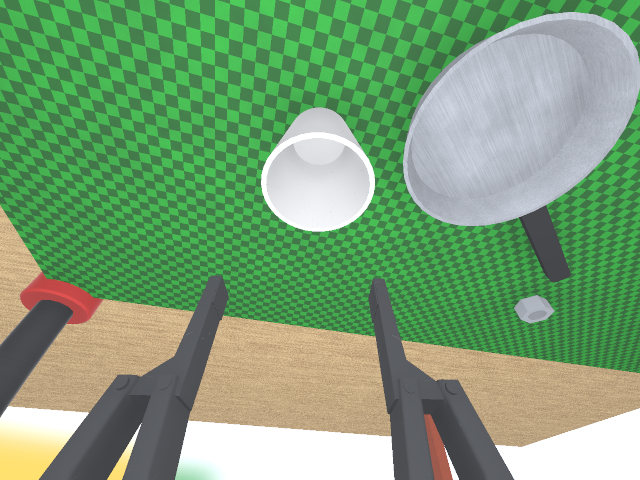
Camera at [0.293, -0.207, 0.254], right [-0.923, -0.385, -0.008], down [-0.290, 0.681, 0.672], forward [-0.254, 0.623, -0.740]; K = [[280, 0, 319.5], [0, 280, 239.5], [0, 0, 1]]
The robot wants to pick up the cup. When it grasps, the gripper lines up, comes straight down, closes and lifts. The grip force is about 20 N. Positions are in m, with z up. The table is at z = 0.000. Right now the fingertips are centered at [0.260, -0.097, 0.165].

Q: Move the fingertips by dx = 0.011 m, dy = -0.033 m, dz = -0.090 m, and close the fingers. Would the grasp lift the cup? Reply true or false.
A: false

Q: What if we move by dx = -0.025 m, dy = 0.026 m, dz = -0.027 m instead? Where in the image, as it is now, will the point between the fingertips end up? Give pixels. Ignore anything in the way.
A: [323, 287]

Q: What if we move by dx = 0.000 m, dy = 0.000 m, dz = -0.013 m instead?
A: [299, 268]

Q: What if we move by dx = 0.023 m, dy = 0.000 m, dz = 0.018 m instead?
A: [245, 308]

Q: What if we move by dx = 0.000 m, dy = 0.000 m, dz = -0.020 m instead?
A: [300, 259]
